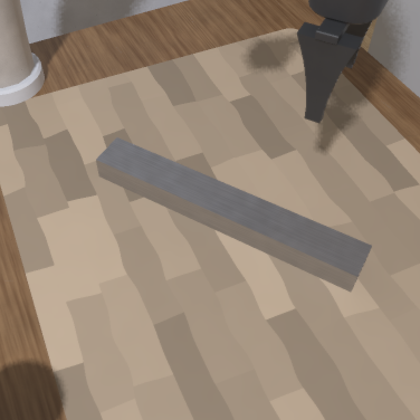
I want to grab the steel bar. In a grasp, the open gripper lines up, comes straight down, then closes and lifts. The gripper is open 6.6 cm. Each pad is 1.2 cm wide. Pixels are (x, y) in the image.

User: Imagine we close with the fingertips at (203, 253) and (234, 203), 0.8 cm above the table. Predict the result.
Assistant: A finger hits the steel bar on the way in.
